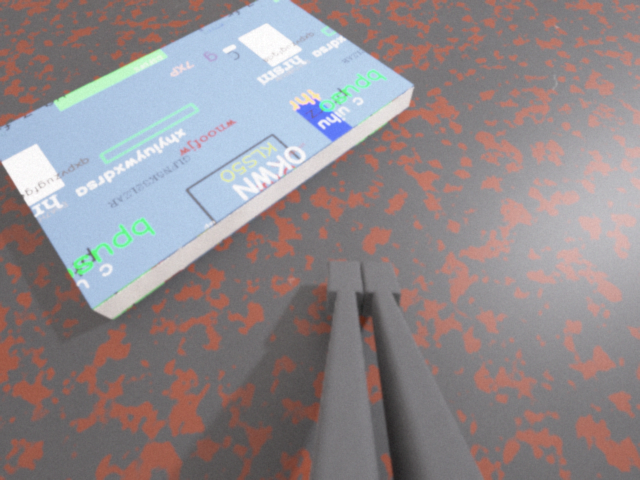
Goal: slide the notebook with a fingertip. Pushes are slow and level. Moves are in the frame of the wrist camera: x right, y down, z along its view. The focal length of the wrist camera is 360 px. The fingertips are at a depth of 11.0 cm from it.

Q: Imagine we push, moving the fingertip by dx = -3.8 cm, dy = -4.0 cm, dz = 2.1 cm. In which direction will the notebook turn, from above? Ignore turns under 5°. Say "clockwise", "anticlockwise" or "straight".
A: straight

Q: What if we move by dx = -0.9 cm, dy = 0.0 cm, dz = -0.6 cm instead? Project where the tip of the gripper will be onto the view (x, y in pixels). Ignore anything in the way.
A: (330, 274)

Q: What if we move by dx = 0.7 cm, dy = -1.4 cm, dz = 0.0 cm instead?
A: (381, 226)

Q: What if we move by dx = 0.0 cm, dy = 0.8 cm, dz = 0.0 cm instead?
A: (359, 298)
